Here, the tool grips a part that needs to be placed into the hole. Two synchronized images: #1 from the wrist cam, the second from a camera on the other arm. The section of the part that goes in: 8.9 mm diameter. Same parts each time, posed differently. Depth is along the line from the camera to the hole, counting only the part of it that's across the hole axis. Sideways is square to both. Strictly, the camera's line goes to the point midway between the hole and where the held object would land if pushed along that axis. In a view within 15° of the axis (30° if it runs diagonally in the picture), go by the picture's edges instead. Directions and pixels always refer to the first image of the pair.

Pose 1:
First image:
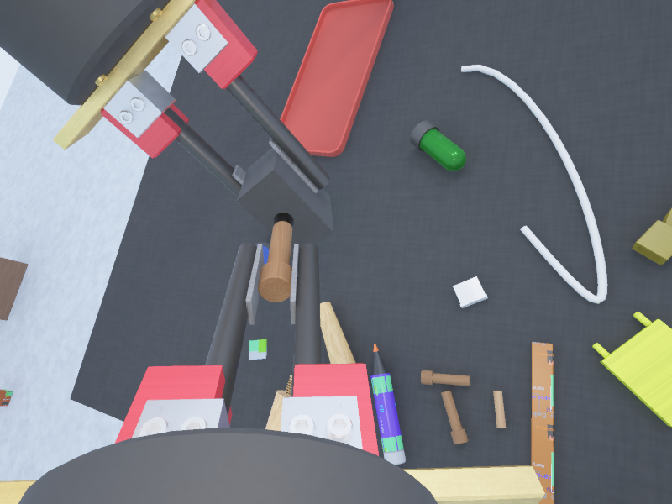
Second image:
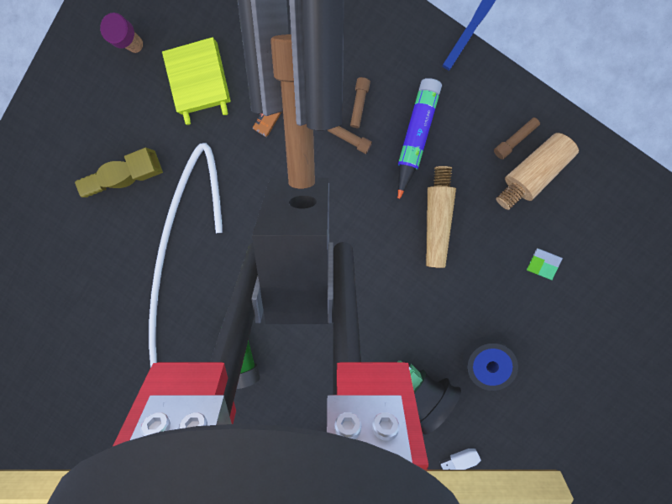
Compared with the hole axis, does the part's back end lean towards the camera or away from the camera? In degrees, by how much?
0°
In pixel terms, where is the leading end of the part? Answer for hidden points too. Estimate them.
(282, 229)
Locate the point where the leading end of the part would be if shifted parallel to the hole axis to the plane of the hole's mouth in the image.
(283, 221)

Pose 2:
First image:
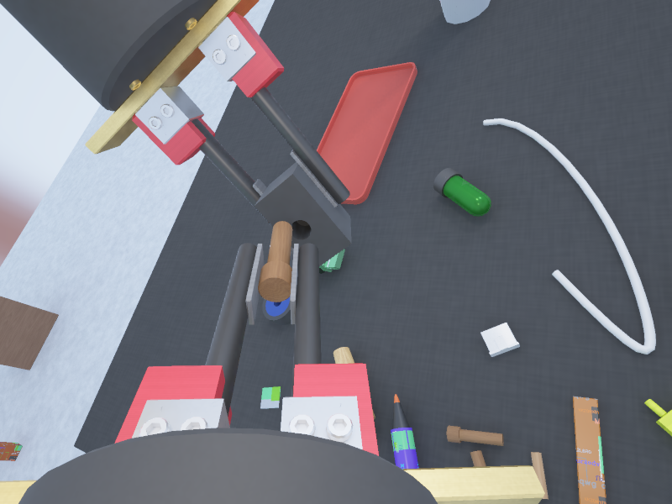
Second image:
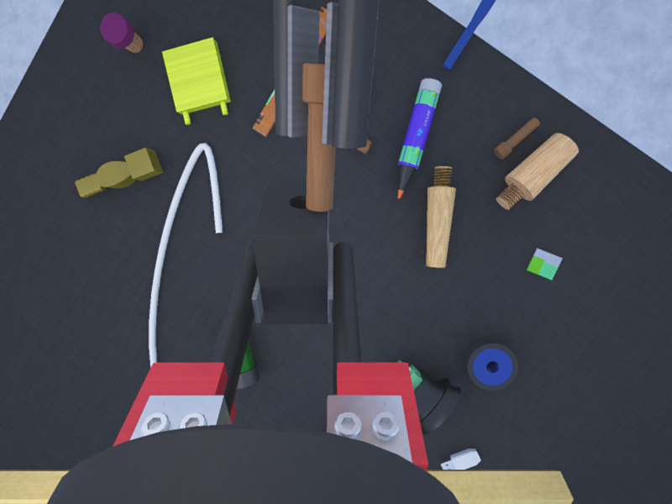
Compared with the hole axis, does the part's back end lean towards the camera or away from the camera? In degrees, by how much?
Away, 8°
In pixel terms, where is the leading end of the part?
(282, 229)
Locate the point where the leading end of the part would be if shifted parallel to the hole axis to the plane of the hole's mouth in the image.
(283, 228)

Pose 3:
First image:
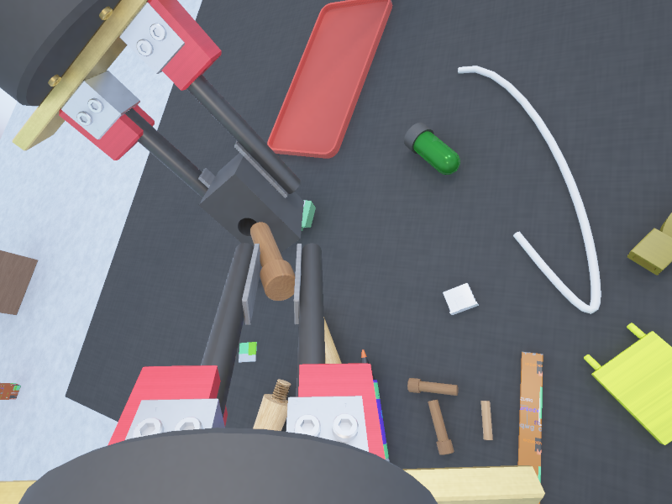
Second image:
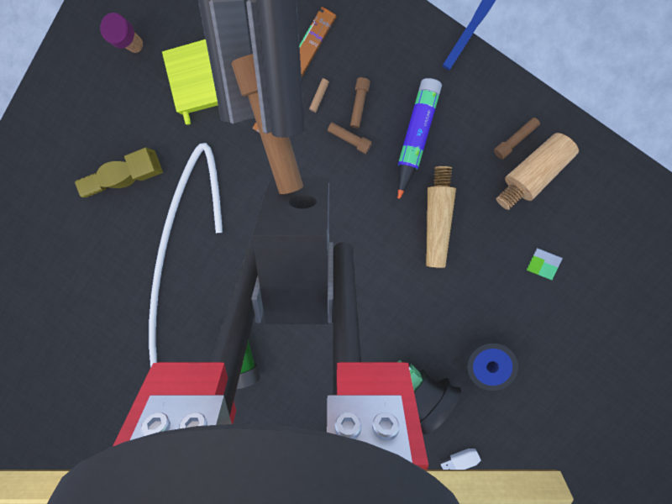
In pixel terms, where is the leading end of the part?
(260, 230)
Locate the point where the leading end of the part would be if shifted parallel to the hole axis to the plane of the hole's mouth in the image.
(260, 227)

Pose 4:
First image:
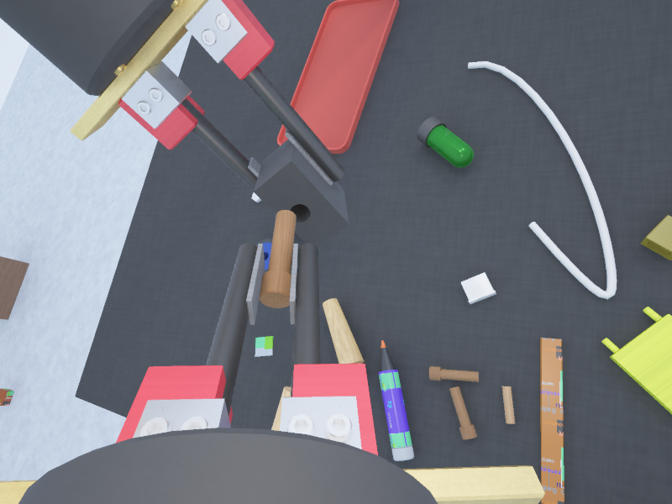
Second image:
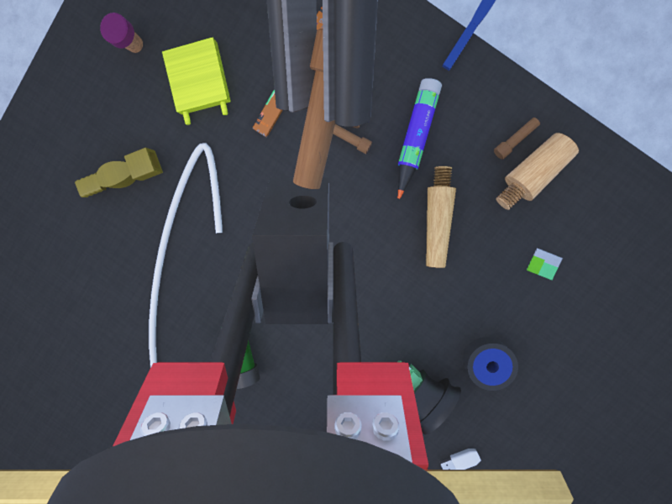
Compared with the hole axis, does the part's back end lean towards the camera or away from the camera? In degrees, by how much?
Away, 18°
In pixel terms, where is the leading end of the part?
(286, 216)
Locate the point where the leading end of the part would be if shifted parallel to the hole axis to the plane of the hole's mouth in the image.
(287, 206)
